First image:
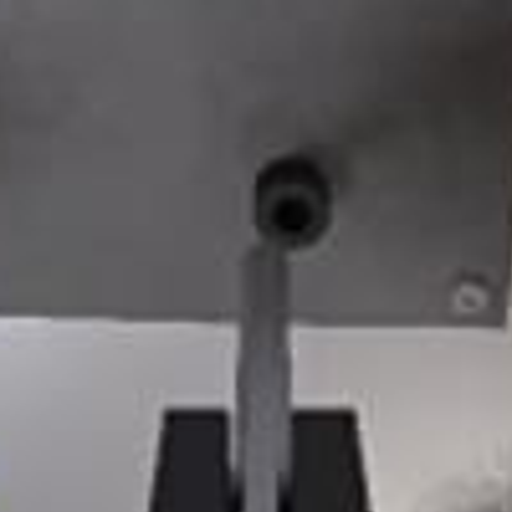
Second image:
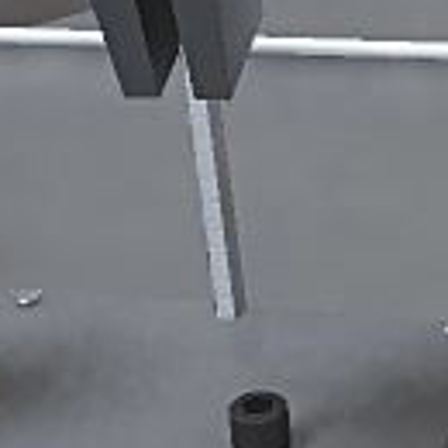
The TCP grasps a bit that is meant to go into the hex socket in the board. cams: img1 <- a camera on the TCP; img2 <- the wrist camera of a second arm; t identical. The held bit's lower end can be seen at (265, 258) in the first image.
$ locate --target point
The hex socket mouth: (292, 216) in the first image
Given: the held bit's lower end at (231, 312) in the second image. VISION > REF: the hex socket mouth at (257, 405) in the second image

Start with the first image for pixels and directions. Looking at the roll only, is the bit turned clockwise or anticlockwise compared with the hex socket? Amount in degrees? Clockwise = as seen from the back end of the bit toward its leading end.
Hard to tell from this view: probably between 14° clockwise and 17° anticlockwise. I'd look again from closer, or from another side.

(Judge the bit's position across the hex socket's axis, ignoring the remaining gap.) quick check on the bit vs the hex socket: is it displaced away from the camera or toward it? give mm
toward the camera, 2.1 mm

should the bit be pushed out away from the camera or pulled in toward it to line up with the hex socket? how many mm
pushed out away from the camera, 2.1 mm

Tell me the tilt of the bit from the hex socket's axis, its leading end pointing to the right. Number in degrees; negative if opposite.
1

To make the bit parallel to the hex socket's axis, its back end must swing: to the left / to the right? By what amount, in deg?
right, 1°

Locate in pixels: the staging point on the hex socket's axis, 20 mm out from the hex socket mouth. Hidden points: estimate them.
(298, 297)

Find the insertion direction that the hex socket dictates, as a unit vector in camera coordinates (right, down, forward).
[-0.01, -0.35, 0.94]

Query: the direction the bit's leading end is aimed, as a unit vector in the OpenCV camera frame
[0.01, -0.36, 0.93]

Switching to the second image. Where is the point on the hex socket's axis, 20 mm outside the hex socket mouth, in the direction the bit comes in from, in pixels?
(246, 289)

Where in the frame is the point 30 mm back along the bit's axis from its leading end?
(206, 127)

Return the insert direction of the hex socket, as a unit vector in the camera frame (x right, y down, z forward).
[0.04, 0.86, 0.50]

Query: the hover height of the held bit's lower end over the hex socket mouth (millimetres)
14.7 mm

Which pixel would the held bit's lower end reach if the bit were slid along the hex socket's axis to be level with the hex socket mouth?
(240, 397)

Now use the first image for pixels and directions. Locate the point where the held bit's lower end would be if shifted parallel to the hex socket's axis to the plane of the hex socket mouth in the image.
(263, 201)

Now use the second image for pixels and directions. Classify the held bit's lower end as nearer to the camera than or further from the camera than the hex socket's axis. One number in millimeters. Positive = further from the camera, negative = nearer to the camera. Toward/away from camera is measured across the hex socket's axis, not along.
2.9
